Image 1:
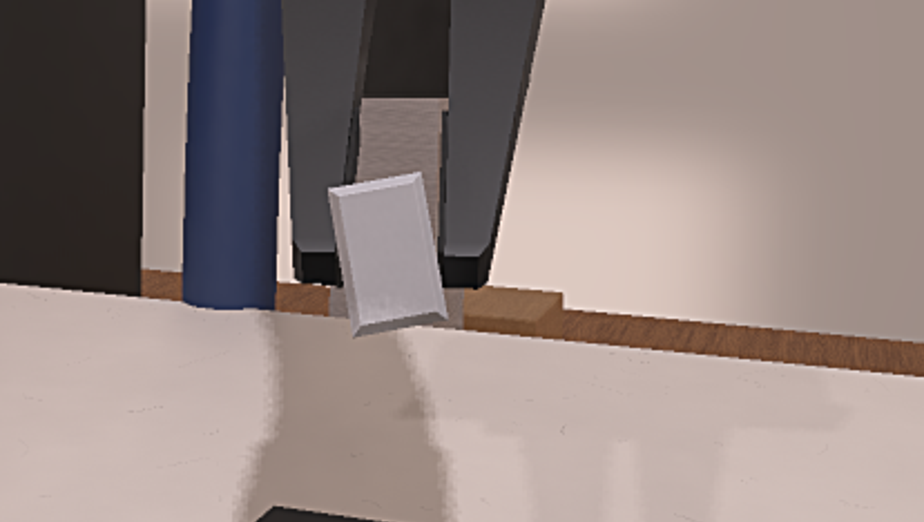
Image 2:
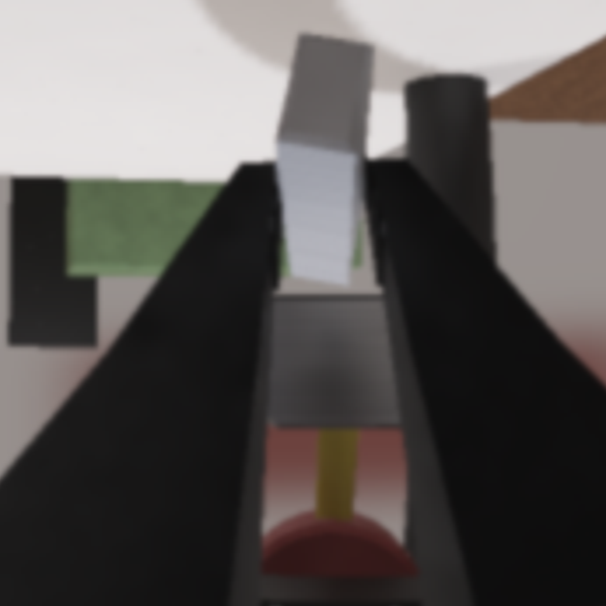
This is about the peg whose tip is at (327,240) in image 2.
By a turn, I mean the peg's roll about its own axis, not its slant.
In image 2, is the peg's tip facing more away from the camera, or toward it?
Away

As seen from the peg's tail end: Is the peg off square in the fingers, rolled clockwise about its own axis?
Yes
